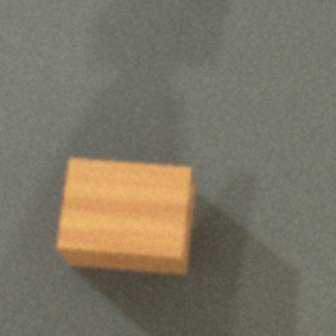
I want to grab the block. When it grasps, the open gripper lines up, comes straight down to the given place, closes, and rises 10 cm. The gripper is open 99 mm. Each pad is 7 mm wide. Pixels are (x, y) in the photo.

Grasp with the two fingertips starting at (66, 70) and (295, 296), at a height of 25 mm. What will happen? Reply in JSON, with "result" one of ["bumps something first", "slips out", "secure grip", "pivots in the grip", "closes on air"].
{"result": "closes on air"}
